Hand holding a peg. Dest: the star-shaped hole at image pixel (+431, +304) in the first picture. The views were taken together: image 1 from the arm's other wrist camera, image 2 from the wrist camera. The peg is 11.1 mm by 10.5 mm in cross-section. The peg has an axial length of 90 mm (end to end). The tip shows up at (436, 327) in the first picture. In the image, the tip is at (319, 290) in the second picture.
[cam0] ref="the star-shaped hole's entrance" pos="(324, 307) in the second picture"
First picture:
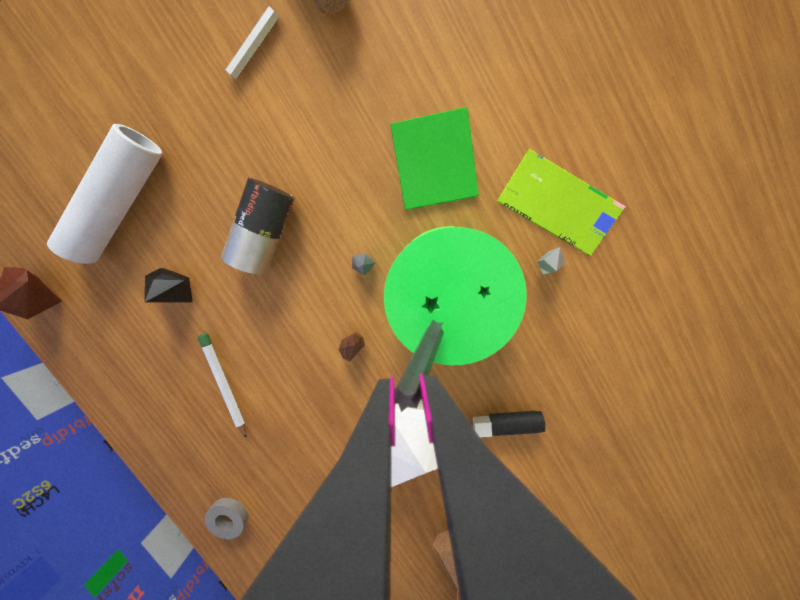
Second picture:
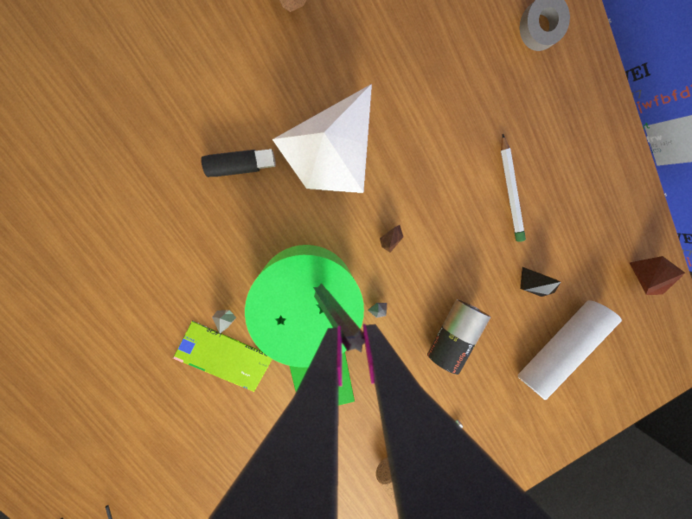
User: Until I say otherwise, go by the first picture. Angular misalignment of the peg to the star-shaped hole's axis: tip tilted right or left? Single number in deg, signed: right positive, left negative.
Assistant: 9
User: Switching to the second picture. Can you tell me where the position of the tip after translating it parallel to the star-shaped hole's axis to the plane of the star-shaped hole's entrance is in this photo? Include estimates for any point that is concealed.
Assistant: (319, 289)
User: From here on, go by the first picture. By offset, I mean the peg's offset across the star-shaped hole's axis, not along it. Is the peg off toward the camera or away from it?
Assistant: away
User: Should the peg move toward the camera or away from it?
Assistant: toward
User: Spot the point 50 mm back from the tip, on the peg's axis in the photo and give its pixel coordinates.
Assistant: (422, 358)
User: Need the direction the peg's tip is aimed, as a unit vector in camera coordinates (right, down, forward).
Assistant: [0.24, -0.24, 0.94]
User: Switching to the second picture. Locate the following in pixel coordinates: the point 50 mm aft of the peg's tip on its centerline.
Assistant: (335, 312)
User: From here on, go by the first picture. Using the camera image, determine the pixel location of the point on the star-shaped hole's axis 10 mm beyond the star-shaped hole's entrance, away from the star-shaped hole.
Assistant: (431, 308)
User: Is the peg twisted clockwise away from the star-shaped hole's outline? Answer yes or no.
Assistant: Yes
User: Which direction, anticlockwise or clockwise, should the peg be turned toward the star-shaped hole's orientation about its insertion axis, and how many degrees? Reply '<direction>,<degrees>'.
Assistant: anticlockwise,11
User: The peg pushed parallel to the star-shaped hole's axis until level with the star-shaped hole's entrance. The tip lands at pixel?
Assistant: (436, 326)
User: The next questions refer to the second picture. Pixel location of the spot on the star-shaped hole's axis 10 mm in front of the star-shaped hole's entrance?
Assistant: (325, 312)
